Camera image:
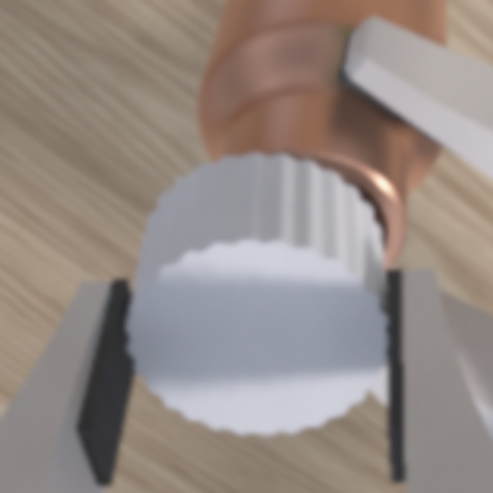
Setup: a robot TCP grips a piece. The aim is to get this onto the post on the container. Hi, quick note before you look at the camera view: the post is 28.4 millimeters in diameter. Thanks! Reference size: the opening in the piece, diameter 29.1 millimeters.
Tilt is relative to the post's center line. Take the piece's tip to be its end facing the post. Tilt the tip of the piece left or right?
Right

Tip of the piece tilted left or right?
Left

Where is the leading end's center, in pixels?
(262, 253)

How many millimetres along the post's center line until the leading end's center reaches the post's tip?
7 mm

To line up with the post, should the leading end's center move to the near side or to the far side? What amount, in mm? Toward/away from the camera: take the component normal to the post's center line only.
1 mm to the far side

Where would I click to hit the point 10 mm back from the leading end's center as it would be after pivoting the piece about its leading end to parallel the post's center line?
(253, 308)

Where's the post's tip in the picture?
(306, 229)

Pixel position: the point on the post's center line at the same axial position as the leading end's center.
(302, 262)

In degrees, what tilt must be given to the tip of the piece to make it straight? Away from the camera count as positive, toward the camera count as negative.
-7.9°

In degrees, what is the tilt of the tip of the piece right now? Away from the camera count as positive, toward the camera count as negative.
+7.9°

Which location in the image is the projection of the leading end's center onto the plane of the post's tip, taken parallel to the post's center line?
(268, 220)

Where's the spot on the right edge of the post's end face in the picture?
(401, 243)

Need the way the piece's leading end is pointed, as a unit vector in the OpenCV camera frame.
[-0.05, -0.65, 0.75]

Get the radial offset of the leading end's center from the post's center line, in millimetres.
6
